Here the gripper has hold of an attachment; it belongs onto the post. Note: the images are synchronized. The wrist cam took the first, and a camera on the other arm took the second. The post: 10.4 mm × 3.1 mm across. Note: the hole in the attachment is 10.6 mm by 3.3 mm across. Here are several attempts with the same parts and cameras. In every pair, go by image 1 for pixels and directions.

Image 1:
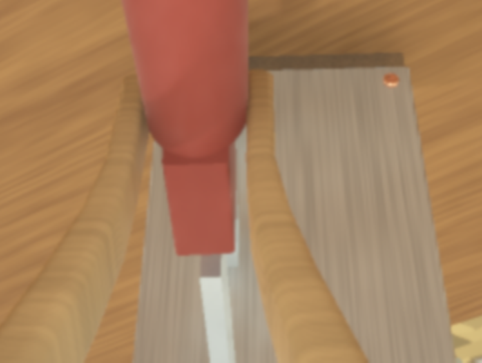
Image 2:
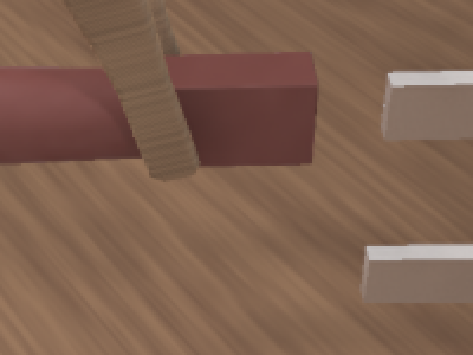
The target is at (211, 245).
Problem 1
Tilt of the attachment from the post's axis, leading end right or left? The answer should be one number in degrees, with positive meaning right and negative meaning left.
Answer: 0
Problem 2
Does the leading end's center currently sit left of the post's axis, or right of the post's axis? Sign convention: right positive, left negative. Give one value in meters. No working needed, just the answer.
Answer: 0.0000
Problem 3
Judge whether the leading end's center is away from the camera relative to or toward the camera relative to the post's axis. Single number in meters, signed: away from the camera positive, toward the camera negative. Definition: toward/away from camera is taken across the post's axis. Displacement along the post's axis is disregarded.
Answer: 0.0000
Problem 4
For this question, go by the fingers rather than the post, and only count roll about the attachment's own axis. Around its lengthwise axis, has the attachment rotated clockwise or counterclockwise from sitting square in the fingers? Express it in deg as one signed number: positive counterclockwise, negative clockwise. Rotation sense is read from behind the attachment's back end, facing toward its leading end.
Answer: 0
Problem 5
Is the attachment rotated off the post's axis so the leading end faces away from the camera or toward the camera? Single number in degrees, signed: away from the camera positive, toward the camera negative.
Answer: 0
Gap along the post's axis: 0.0108 m

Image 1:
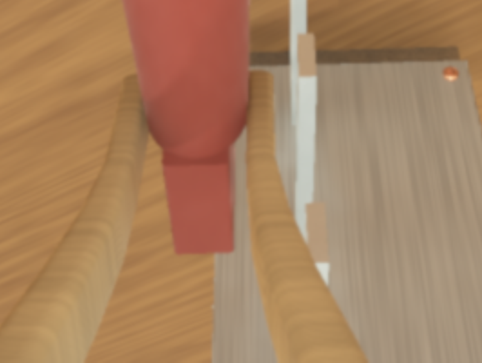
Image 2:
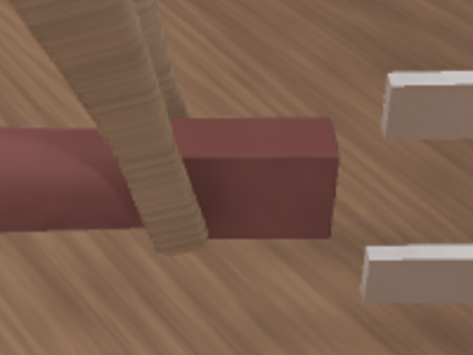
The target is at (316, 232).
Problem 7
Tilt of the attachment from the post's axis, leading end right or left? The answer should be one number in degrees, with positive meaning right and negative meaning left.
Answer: 0
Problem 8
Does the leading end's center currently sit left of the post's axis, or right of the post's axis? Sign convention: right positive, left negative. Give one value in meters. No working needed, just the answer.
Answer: -0.0163
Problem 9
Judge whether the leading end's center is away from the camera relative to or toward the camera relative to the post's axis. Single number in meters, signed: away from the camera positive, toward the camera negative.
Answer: -0.0007
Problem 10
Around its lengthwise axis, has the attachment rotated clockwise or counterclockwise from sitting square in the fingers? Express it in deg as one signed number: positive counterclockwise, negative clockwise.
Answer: 0
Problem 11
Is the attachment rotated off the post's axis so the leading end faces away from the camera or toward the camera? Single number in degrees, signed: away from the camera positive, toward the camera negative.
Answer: +1
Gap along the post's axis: 0.0105 m
